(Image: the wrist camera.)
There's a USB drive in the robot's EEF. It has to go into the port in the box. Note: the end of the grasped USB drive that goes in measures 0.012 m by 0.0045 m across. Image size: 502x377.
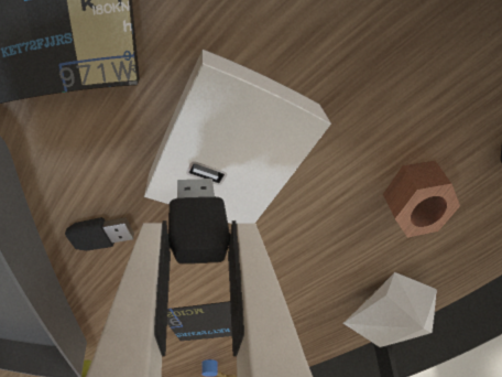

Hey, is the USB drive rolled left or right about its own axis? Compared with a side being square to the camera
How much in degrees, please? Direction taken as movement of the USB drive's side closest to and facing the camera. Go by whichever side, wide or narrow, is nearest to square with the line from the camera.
3° right
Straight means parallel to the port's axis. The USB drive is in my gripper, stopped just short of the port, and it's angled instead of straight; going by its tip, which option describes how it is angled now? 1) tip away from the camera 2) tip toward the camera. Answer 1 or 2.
1
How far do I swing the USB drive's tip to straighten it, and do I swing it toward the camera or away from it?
4°, toward the camera
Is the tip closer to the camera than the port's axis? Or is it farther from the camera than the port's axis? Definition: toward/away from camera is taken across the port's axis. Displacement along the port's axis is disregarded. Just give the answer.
Closer
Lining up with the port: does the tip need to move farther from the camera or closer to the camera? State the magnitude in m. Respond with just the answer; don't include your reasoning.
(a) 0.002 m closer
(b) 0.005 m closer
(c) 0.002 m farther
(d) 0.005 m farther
c
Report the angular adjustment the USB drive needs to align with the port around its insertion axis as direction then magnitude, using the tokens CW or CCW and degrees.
CW 23
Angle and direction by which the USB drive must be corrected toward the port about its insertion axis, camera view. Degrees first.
23° clockwise
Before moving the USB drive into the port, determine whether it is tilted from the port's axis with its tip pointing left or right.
Left
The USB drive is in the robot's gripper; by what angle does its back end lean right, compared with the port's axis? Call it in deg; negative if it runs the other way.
+4
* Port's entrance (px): (206, 173)
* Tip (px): (194, 184)
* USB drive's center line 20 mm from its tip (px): (197, 222)
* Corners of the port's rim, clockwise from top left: (193, 162), (225, 174), (219, 183), (188, 173)
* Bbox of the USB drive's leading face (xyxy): [177, 178, 212, 189]
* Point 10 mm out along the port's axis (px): (206, 190)
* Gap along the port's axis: 0.008 m
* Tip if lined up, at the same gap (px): (206, 187)
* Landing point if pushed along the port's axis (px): (195, 169)
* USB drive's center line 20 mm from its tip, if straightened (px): (193, 225)
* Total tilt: 6°
